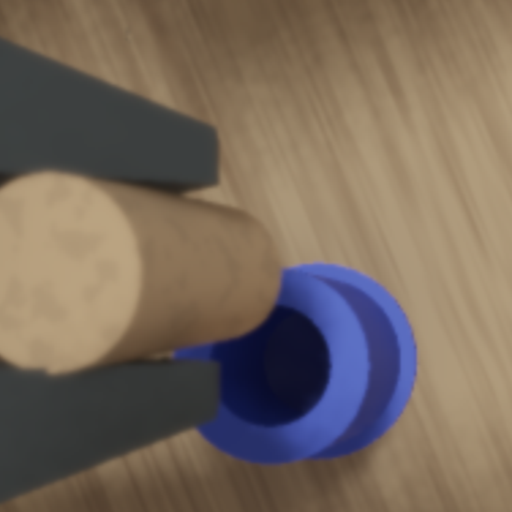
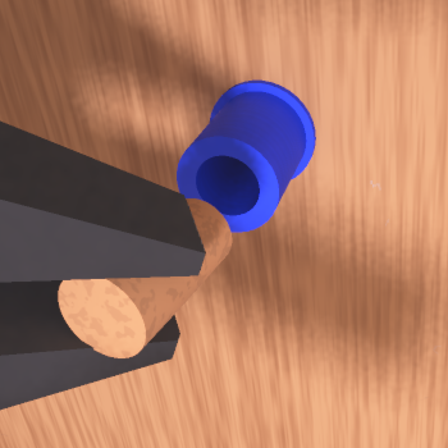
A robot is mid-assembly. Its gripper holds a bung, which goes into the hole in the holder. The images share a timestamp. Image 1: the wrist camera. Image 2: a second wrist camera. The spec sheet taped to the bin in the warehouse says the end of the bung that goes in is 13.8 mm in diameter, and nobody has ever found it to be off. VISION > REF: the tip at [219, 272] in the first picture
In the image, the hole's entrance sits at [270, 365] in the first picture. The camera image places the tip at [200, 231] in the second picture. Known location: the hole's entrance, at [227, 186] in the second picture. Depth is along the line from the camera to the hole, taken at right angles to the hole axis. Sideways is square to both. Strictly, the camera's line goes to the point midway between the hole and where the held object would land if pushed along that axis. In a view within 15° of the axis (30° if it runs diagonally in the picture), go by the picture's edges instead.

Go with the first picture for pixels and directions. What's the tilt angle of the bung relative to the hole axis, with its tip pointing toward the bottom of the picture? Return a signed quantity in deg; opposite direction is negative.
-2.8
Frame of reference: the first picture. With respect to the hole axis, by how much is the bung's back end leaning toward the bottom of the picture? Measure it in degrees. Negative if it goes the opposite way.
2.8
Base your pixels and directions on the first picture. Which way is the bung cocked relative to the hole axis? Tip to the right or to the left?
Right
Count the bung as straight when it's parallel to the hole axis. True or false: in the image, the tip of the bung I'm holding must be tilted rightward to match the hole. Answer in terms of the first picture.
False
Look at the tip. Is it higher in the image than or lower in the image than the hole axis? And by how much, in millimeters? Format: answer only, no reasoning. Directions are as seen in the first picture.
Higher, 9 mm
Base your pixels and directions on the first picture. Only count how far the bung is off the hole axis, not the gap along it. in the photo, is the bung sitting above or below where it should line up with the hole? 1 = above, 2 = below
1
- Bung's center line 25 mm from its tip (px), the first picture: [68, 272]
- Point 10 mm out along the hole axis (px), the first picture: [249, 367]
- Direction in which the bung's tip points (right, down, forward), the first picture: [0.22, -0.03, 0.97]
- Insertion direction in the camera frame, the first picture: [0.03, 0.02, 1.00]
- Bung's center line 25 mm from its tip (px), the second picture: [112, 307]
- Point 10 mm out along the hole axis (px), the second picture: [213, 207]
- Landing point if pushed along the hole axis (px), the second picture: [250, 155]
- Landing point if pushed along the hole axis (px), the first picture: [293, 285]
